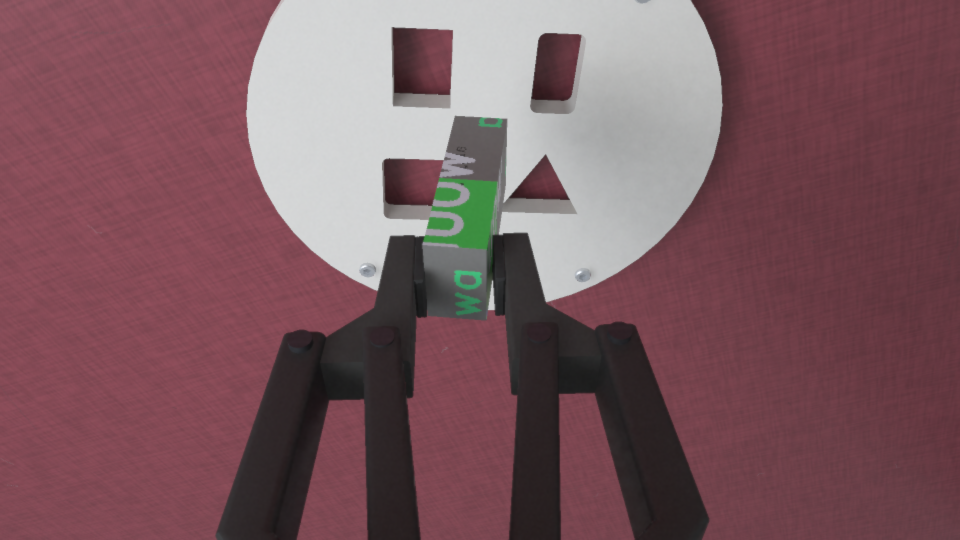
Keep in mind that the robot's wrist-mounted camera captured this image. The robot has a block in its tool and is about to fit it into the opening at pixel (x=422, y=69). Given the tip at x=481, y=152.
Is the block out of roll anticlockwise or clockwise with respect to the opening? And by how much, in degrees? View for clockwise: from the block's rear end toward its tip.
anticlockwise, 4°

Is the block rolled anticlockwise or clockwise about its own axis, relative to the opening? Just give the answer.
anticlockwise

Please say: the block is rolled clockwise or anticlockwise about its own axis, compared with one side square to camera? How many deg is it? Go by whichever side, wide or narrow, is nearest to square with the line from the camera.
anticlockwise, 9°

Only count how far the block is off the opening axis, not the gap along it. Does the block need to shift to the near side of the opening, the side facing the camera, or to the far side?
near

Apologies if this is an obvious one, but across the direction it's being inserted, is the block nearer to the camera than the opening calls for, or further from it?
further

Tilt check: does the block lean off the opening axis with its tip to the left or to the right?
right

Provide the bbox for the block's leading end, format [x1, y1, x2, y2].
[454, 115, 507, 186]

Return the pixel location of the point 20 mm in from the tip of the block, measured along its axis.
x=472, y=200

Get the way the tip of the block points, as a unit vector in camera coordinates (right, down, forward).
[0.11, -0.69, 0.72]

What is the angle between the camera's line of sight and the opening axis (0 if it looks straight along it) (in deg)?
29°

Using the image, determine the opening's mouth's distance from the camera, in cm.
23.1 cm

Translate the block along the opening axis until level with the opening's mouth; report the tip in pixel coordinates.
x=476, y=76

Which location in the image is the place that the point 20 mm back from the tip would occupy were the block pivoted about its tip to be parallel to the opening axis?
x=483, y=200
